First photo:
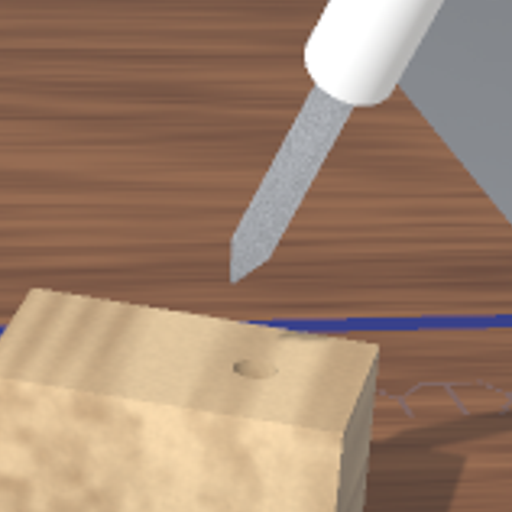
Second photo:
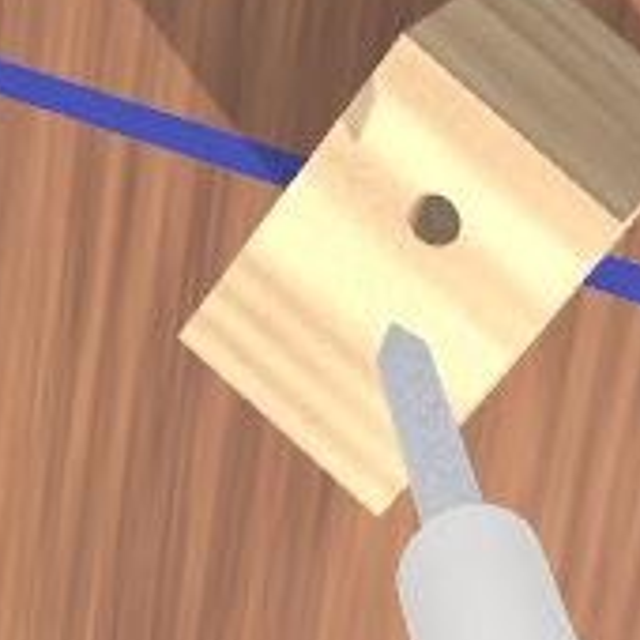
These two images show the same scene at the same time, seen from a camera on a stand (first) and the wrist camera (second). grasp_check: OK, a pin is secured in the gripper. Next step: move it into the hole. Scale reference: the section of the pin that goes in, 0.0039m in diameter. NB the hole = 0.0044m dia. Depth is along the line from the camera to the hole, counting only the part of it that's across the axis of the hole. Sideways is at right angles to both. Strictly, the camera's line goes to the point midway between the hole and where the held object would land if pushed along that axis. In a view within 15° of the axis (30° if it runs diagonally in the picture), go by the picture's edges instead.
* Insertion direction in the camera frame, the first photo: [-0.16, 0.86, 0.49]
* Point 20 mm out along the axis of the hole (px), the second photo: [310, 329]
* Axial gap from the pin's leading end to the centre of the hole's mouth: 10.3 mm
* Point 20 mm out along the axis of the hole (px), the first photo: [271, 176]

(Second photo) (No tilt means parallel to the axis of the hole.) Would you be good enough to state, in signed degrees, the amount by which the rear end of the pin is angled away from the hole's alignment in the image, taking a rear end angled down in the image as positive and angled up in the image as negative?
+23°

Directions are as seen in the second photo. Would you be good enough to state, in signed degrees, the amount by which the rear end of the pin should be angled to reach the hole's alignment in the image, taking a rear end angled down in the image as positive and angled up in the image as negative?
-23°
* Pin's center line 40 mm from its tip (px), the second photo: [489, 631]
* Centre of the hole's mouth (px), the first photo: [255, 369]
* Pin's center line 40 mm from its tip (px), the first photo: [374, 22]
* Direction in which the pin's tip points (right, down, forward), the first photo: [-0.44, 0.45, 0.78]
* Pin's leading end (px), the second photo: [392, 325]

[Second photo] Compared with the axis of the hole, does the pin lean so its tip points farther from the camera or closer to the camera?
Farther

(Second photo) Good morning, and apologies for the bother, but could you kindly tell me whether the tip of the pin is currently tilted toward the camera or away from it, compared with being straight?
Away
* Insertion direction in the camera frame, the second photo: [0.31, -0.23, 0.92]
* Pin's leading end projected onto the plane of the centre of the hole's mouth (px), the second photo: [451, 269]
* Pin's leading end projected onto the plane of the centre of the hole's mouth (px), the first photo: [225, 379]
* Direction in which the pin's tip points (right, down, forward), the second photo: [-0.26, -0.22, 0.94]
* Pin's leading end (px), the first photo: [232, 280]
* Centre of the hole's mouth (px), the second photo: [434, 220]
